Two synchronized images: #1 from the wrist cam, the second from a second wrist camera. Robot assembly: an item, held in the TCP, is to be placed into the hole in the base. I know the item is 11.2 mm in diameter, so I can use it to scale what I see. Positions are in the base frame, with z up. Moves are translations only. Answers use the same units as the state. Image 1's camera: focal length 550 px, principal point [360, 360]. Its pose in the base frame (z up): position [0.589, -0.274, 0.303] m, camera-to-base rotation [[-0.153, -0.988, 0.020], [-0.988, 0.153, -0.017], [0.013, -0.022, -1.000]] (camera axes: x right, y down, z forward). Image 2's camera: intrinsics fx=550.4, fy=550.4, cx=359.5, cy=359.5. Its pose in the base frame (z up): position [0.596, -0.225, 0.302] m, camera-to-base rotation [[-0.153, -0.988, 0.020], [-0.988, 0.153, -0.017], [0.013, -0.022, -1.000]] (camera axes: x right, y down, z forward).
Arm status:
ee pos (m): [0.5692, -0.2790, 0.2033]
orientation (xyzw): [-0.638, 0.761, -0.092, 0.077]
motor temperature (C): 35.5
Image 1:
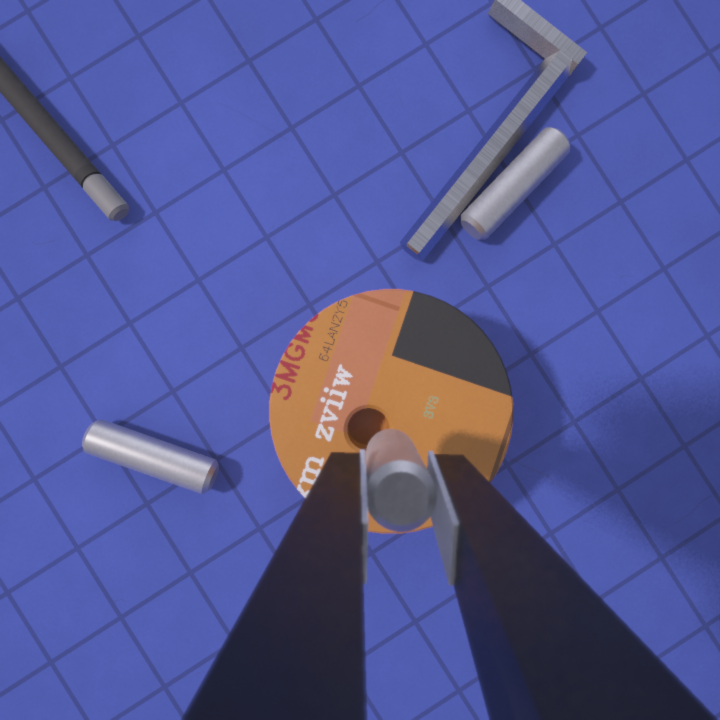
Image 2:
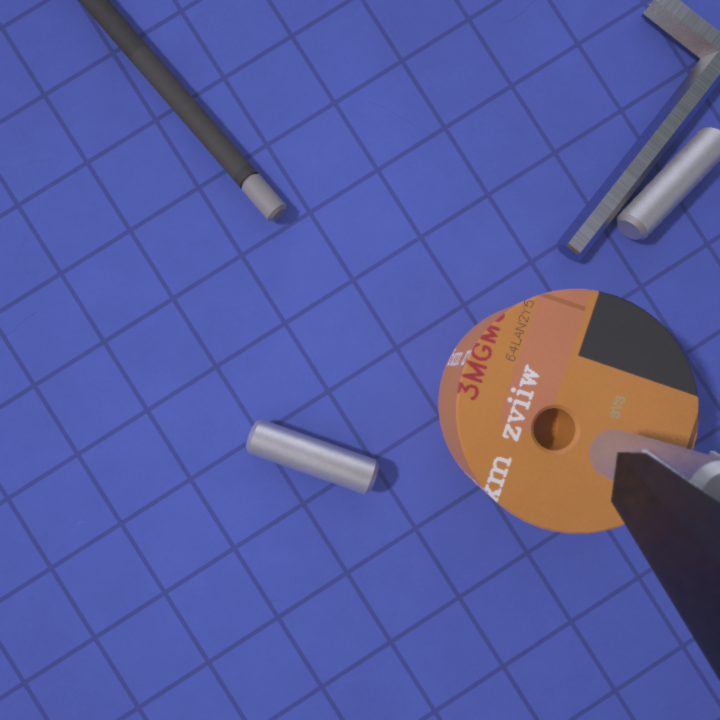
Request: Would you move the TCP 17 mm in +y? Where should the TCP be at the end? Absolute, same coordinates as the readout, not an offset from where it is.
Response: [0.5692, -0.2620, 0.2033]
